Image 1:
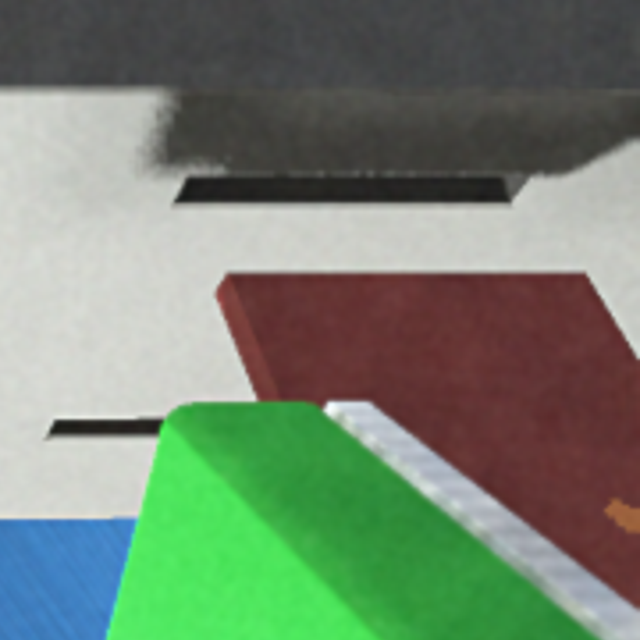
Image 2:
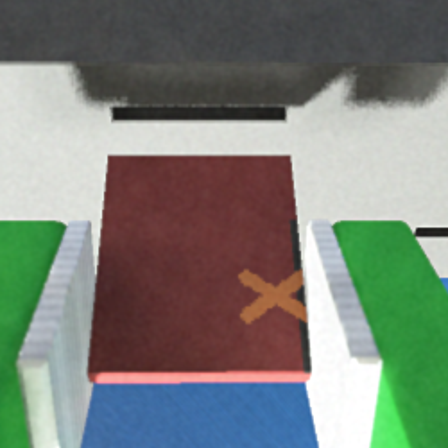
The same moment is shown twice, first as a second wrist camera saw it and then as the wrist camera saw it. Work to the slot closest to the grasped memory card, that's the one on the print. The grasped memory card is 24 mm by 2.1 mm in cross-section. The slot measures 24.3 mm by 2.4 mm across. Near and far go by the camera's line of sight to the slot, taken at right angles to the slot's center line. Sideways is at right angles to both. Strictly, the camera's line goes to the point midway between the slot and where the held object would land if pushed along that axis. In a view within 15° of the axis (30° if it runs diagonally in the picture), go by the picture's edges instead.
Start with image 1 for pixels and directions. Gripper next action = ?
It's lined up and straight, so push it straight in.
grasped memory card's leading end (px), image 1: (397, 280)
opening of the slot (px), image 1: (352, 192)
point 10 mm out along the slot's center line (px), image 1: (406, 297)
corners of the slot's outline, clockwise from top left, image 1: (188, 179), (533, 179), (512, 205), (174, 205)
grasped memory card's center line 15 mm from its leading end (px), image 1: (489, 461)
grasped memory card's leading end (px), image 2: (199, 159)
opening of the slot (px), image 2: (199, 114)
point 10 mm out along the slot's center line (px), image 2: (200, 168)
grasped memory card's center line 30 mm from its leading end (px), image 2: (200, 361)
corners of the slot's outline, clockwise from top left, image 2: (111, 108), (287, 108), (286, 121), (113, 121)
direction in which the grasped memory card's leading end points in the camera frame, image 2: [-0.01, -0.82, 0.57]
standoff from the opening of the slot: 8 mm
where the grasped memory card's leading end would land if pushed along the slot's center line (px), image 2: (199, 114)
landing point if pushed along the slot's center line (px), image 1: (352, 191)

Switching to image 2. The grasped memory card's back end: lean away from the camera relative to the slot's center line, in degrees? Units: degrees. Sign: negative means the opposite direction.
0.1
